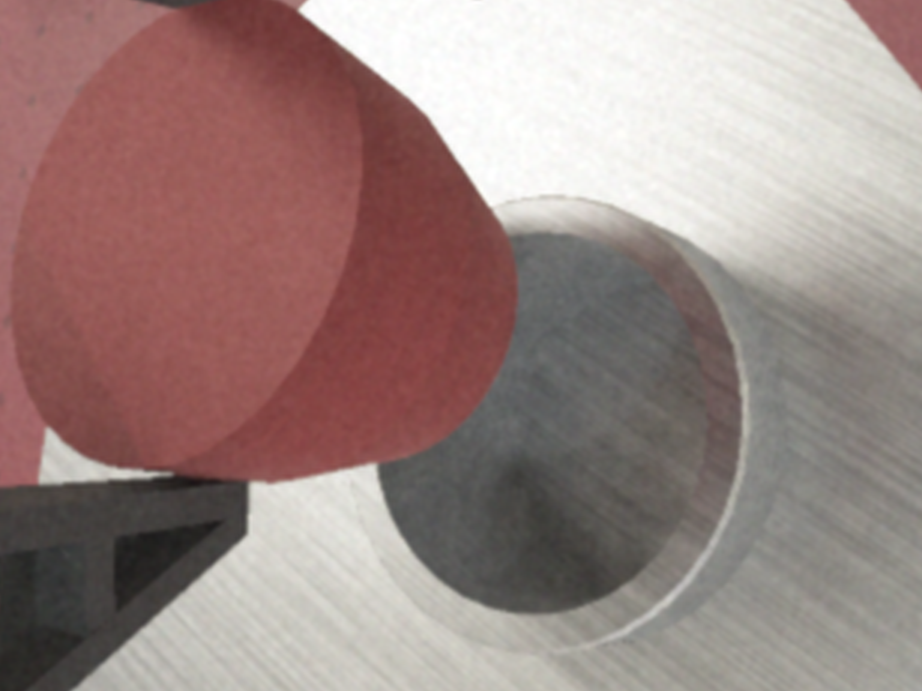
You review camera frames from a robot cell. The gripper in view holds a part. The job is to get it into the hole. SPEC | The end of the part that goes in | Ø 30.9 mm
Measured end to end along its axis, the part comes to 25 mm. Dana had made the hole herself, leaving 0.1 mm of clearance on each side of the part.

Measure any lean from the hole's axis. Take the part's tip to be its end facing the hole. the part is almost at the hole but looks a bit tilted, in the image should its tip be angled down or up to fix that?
its tip should be angled up.
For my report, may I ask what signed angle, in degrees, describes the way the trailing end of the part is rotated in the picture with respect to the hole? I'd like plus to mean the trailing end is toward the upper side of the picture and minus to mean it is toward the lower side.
+6°
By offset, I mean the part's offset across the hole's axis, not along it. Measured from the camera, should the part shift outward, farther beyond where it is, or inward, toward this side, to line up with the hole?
Inward
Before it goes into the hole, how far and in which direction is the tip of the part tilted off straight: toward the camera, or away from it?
2° toward the camera
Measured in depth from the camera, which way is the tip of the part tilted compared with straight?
Toward the camera
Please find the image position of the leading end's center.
(389,313)
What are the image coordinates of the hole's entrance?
(527,422)
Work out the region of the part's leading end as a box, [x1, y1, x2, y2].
[277, 172, 517, 461]
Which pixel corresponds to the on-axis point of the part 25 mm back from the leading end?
(165,222)
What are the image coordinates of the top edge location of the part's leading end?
(426,172)
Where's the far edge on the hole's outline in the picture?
(376,390)
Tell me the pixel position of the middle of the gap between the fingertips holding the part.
(219,240)
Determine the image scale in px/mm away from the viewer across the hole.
10.7
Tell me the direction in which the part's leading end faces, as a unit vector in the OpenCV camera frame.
[0.52, 0.23, 0.82]
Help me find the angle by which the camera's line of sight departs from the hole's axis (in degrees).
30°
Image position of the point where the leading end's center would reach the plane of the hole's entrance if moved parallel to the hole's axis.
(444,326)
